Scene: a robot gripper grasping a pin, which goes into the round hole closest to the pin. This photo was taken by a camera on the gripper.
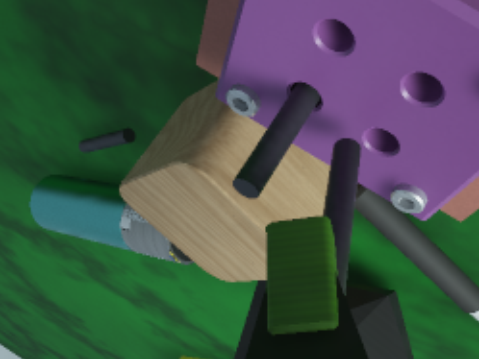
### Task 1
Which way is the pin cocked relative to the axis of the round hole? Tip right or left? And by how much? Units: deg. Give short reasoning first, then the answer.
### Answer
Tip at [347, 148]
10 mm back along its center line: [340, 195]
If it were straight, that would be at [319, 197]
The difference has a component of 17.7 px right
At about 6.99 px/mm, that's 17.7 / 6.99 = 2.5 mm
Its back end leans asin(2.5 / 10) = 14° that way, so its tip points left
Final answer: Left, 14°
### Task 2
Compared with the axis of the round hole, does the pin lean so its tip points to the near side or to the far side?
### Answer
Far side
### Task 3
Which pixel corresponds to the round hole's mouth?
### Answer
[380, 142]
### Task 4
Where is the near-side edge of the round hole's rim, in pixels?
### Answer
[386, 133]
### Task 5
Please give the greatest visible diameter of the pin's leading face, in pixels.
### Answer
28 px
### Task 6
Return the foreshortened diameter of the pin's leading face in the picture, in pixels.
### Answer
21 px
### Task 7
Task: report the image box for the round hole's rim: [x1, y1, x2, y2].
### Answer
[364, 130, 397, 154]
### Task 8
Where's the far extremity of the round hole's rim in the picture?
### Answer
[375, 151]
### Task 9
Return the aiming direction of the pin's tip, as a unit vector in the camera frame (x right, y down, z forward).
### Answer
[0.19, -0.75, 0.63]
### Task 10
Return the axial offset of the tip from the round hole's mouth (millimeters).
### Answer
3.6 mm
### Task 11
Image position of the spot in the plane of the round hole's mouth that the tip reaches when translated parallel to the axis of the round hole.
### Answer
[356, 132]
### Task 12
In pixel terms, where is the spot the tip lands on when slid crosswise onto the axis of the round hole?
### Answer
[371, 159]
